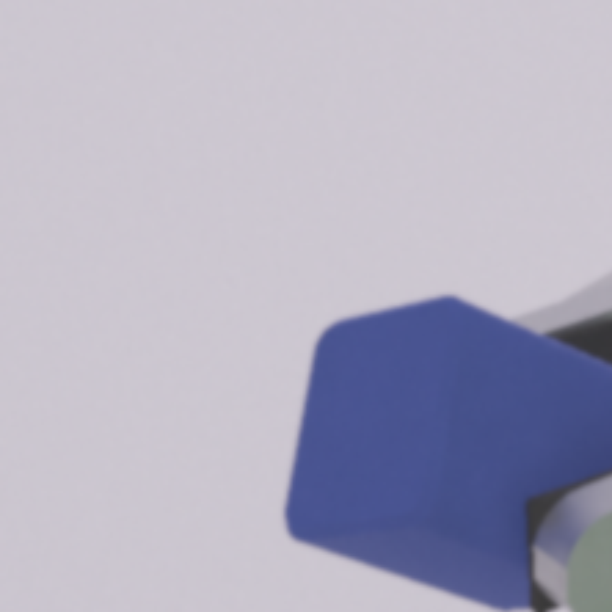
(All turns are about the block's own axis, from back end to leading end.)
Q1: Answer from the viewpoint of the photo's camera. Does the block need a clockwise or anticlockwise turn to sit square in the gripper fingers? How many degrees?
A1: clockwise, 28.4°
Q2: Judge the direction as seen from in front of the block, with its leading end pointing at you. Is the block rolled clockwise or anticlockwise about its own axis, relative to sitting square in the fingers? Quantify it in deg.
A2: anticlockwise, 28.4°
